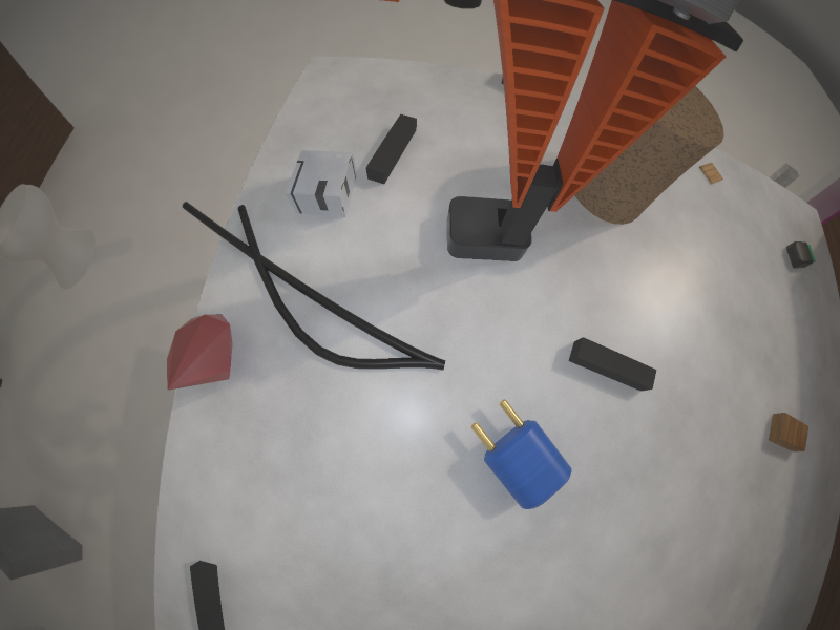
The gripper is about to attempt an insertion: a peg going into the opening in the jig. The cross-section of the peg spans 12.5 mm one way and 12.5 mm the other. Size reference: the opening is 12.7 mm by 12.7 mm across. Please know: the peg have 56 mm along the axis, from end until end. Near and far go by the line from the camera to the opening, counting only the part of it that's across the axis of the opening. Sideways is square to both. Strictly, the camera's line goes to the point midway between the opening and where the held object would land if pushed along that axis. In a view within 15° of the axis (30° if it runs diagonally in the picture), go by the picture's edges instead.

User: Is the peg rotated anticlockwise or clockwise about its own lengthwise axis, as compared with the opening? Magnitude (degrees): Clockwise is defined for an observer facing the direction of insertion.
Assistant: 1 deg clockwise

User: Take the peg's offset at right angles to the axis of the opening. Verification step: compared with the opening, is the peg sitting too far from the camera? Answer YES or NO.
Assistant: NO

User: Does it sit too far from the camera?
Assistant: No.

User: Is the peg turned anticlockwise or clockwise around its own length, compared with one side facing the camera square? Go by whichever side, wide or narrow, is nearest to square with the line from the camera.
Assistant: anticlockwise
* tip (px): (512, 234)
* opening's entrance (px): (508, 217)
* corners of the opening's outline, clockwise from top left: (497, 208), (517, 209), (519, 228), (498, 226)
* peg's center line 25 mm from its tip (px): (524, 211)
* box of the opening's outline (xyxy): [497, 208, 519, 228]
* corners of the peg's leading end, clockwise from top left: (501, 223), (522, 226), (523, 245), (502, 243)
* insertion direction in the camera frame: [0.00, 0.28, 0.96]
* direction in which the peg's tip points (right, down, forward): [0.00, 0.28, 0.96]
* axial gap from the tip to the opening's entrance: 4.3 mm
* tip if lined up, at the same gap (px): (510, 214)
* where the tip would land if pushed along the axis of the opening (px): (510, 238)
